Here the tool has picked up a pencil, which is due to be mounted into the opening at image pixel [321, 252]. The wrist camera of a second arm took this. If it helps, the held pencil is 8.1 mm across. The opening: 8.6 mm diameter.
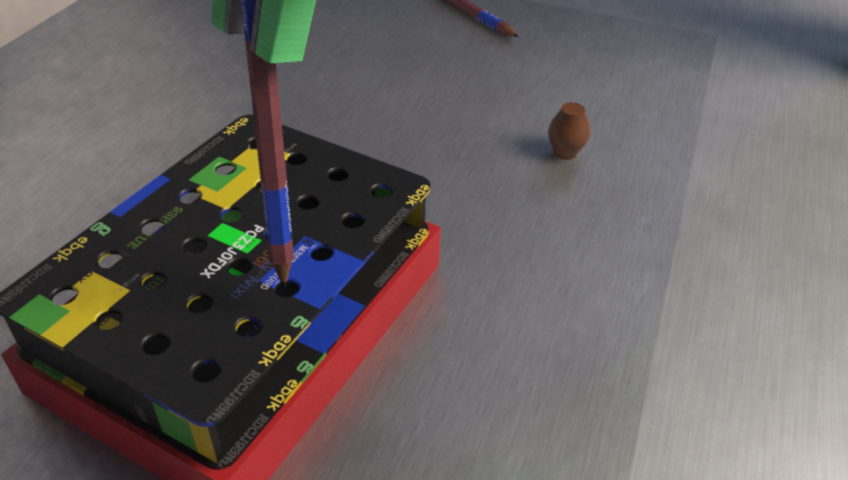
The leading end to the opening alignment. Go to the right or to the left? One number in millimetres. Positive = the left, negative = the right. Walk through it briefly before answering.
Leading end at x=284, y=287, opening at x=321, y=252
Gap along the axis ≈ 11.5 mm
Pushed straight in, it lands at x=287, y=310
Its miss has a component of 40.1 px to the left
Scale that way ≈ 2.84 px/mm
Offset = 40.1 / 2.84 = 14.1 mm
So: -14.1

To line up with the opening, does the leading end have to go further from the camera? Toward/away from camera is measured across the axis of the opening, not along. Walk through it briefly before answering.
Leading end at x=284, y=287, opening at x=321, y=252
Gap along the axis ≈ 11.5 mm
Pushed straight in, it lands at x=287, y=310
Its miss has a component of 54.2 px nearer to the camera
Scale that way ≈ 1.99 px/mm
Offset = 54.2 / 1.99 = 27.2 mm
So: yes

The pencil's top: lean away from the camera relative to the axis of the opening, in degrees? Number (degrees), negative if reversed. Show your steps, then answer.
Leading end at x=284, y=287
50 mm back along its center line: x=270, y=145
If it were straight, that would be at x=267, y=166
The difference has a component of 25.7 px further from the camera
At about 2.0 px/mm, that's 25.7 / 2.0 = 12.8 mm
Its top leans asin(12.8 / 50) = 15° that way, so its leading end points nearer to the camera
So: 15

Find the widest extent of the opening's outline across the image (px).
23

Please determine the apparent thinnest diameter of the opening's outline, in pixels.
16

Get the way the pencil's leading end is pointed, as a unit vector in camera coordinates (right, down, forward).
[0.00, 0.89, 0.46]
